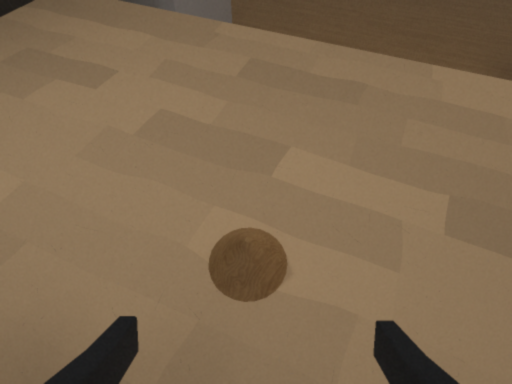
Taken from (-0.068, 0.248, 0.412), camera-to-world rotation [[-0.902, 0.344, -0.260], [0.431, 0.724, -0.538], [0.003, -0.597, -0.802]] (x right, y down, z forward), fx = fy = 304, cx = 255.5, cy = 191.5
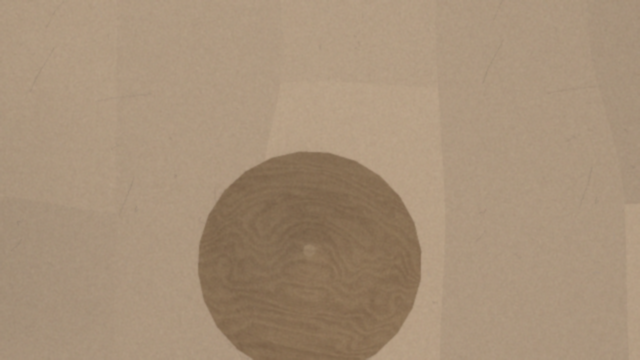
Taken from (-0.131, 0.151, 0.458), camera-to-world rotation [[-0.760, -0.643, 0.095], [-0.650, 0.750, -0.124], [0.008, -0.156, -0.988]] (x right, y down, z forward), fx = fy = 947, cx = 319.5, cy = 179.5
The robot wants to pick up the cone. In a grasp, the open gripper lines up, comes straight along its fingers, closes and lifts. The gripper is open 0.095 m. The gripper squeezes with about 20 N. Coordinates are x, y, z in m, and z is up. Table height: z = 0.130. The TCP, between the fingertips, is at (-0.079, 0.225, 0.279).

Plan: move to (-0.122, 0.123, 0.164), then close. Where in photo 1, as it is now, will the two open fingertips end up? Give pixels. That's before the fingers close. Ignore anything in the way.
(198, 233) and (301, 234)

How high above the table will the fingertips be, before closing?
0.034 m

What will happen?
It slips out of the fingers as they lift.

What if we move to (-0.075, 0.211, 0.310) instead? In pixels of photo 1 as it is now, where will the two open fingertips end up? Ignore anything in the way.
(88, 281) and (366, 285)

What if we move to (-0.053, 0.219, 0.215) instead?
(124, 372) and (294, 375)

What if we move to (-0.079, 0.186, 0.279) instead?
(119, 253) and (321, 257)
